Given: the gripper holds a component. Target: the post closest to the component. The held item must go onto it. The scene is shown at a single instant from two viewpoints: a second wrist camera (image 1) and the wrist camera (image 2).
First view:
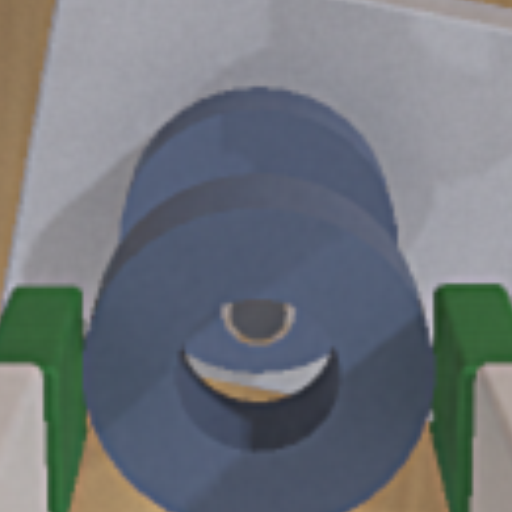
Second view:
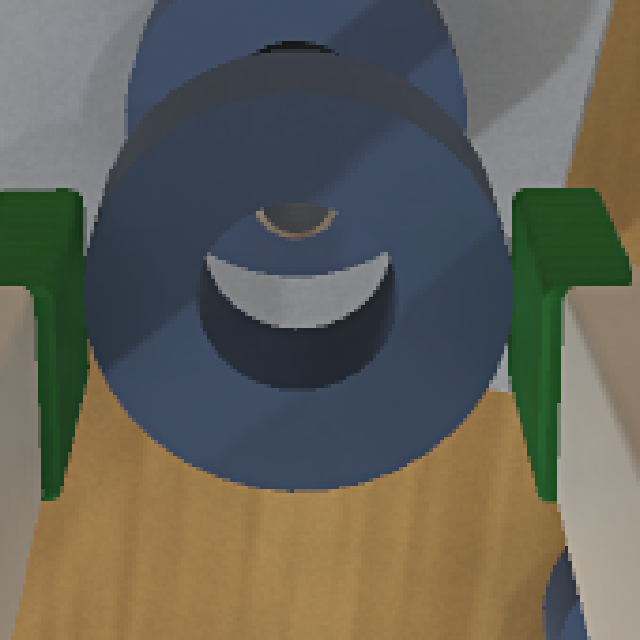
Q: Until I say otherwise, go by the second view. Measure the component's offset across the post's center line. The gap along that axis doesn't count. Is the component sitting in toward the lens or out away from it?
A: out
